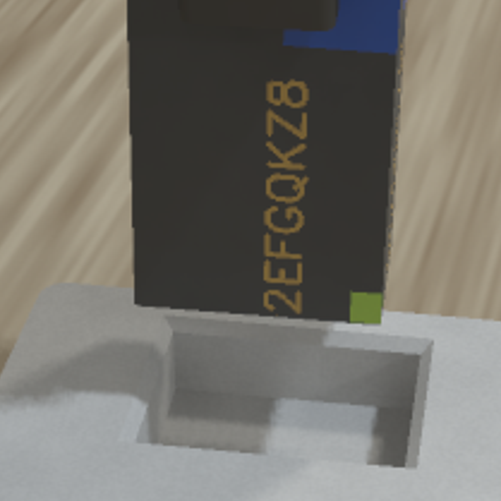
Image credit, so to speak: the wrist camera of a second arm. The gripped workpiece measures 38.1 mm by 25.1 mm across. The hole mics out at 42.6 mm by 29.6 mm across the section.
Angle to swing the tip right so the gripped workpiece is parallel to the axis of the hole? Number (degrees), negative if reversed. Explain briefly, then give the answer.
Tip at [267, 278]
30 mm back along its center line: [271, 106]
If it were straight, that would be at [266, 114]
The difference has a component of 4.4 px right
At about 6.65 px/mm, that's 4.4 / 6.65 = 0.7 mm
Its top leans asin(0.7 / 30) = 1° that way, so its tip points left
Answer: 1

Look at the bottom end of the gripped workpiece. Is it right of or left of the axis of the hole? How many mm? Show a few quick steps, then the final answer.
Tip at [267, 278], hole at [283, 387]
Gap along the axis ≈ 16.5 mm
Pushed straight in, it lands at [268, 359]
Its miss has a component of 15.0 px left
Scale that way ≈ 6.1 px/mm
Offset = 15.0 / 6.1 = 2.5 mm
Answer: Left, 2.5 mm

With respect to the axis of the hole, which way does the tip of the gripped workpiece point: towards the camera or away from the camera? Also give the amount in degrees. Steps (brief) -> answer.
If it were straight, the gripped workpiece would be seen about 55° from end-on
It's seen about 60° from end-on
Its top leans 60 - 55 = 5° away from the camera, so its tip points towards the camera
Answer: Towards, 5°

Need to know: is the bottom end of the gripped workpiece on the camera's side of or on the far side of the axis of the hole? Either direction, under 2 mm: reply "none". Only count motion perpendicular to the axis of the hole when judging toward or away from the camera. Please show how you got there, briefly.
Tip at [267, 278], hole at [283, 387]
Gap along the axis ≈ 16.5 mm
Pushed straight in, it lands at [268, 359]
Its miss has a component of 28.4 px away from the camera
Scale that way ≈ 3.76 px/mm
Offset = 28.4 / 3.76 = 7.6 mm
Answer: Far side

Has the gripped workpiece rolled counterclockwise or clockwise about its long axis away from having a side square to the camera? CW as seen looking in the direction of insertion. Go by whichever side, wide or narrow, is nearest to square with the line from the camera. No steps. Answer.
Clockwise

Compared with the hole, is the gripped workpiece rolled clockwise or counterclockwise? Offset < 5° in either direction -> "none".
none

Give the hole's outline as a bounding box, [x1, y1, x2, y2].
[133, 322, 421, 459]

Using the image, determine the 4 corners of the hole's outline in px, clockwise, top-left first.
[172, 322], [421, 345], [405, 459], [133, 433]

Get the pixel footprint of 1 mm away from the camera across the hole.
3.8

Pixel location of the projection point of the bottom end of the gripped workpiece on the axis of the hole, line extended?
[283, 305]

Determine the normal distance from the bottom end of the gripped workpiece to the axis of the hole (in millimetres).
8.0 mm
